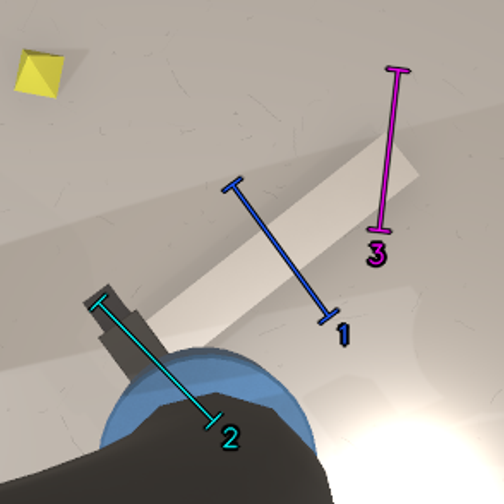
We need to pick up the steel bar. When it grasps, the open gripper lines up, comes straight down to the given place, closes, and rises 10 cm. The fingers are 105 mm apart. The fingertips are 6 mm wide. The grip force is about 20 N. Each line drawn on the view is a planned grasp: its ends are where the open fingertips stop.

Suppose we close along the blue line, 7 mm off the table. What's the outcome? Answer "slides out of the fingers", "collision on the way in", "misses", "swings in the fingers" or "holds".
holds
